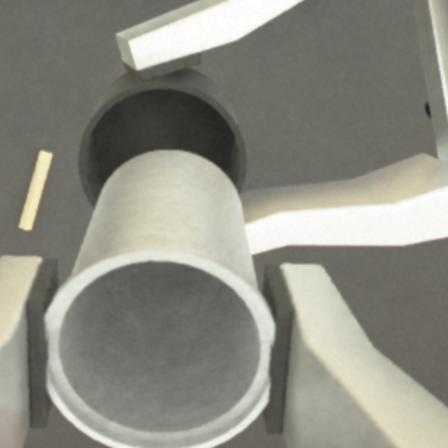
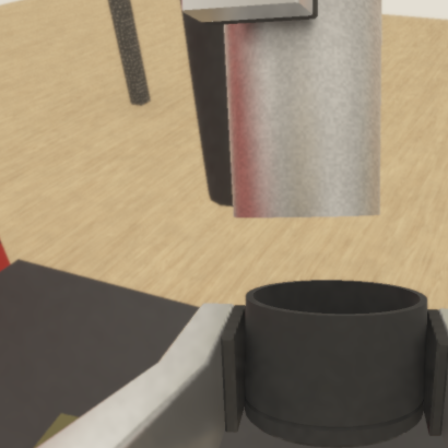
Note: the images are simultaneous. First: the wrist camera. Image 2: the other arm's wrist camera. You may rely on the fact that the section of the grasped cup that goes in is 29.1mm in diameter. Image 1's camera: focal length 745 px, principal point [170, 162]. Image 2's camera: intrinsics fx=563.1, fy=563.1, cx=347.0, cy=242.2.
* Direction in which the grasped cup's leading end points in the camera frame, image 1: [0.03, -0.35, 0.94]
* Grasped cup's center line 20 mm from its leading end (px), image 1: [165, 266]
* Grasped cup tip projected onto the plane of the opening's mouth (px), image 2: [306, 294]
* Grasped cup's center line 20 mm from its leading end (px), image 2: [305, 115]
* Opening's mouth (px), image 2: [336, 294]
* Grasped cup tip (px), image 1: [169, 218]
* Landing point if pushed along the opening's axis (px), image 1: [169, 191]
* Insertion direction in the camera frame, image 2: [-0.03, 0.99, 0.10]

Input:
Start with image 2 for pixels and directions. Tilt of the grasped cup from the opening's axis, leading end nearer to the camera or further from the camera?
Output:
Nearer

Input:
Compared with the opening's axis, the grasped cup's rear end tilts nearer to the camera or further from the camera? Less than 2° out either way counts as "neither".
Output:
Further

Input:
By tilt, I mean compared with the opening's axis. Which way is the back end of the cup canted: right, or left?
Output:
It's canted left.

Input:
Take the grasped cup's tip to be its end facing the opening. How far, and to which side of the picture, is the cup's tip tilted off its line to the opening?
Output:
2° to the right
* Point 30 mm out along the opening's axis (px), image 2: [340, 145]
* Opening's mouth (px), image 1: [162, 165]
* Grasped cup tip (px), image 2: [307, 216]
